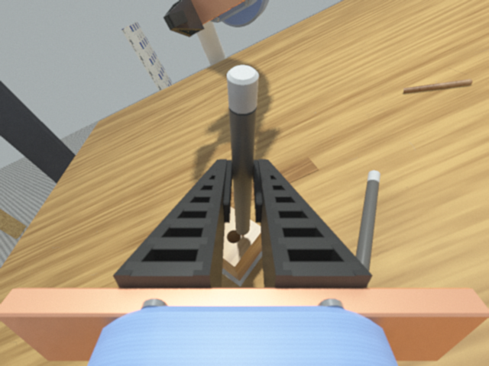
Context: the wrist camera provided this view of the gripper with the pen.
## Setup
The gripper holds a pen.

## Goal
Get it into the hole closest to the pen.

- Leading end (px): (242, 236)
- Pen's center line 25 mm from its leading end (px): (242, 220)
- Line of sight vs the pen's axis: 22°
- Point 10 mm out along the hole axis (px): (232, 230)
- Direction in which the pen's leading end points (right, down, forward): [0.00, 0.58, 0.82]
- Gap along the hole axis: 0.2 mm
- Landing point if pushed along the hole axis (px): (242, 236)
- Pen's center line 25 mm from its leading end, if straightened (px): (239, 220)
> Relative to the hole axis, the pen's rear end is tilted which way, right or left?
Right
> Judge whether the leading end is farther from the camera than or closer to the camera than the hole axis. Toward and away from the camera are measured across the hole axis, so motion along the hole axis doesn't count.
Closer
